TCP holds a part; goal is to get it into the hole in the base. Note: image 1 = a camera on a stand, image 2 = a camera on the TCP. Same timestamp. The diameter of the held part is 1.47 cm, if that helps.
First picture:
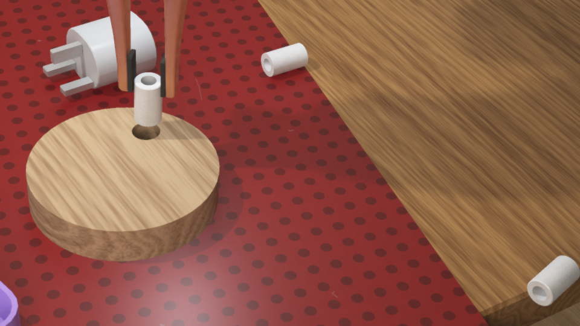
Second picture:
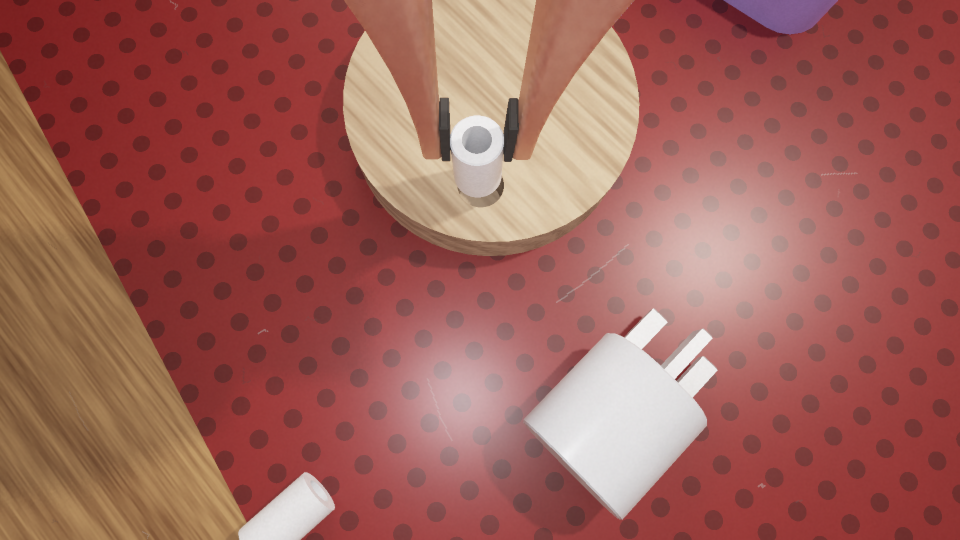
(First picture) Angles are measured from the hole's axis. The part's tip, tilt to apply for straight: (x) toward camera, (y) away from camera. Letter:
x
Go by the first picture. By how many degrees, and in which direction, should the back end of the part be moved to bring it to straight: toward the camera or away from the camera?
2°, away from the camera
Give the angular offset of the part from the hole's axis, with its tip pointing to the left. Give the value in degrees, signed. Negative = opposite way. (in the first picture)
1
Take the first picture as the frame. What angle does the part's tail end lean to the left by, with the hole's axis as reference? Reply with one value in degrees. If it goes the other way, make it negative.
-1
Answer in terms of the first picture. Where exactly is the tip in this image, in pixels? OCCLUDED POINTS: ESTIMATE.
x=148, y=117
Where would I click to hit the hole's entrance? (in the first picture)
x=146, y=131
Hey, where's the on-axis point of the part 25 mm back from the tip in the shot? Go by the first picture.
x=148, y=80
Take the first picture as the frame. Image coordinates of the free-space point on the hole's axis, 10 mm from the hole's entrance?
x=145, y=116
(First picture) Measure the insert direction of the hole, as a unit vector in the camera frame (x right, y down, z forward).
[-0.07, 0.77, 0.64]
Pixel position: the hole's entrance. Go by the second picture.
x=480, y=184
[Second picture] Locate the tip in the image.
x=477, y=174
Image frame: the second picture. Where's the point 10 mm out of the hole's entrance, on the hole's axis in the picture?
x=481, y=174
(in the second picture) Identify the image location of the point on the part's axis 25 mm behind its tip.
x=476, y=139
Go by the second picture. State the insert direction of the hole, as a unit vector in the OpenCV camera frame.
[-0.03, 0.20, 0.98]
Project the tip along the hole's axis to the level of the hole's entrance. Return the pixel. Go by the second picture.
x=477, y=184
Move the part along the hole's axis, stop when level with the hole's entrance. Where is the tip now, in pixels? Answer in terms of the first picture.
x=148, y=131
